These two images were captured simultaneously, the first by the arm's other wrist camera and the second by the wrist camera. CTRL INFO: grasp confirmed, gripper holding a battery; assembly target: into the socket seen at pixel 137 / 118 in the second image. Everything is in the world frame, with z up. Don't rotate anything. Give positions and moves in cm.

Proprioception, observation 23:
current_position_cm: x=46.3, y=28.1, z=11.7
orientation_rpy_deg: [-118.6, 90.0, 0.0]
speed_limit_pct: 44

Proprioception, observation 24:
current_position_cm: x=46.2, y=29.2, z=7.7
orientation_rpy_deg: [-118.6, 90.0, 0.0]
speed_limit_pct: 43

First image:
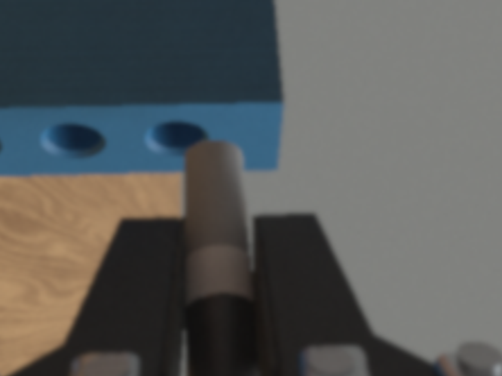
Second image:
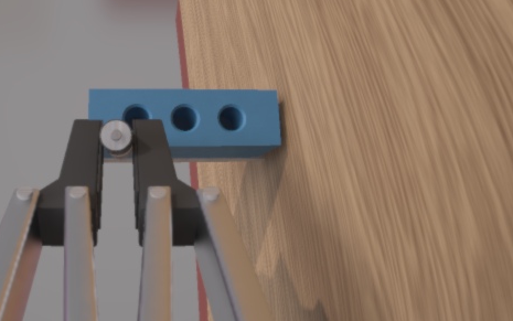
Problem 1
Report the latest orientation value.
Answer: [-118.6, 90.0, 0.0]
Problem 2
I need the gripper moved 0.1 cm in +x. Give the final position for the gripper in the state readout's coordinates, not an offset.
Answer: x=46.3, y=29.2, z=7.7
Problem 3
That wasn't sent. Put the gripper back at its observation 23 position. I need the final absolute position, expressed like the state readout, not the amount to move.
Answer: x=46.3, y=28.1, z=11.7
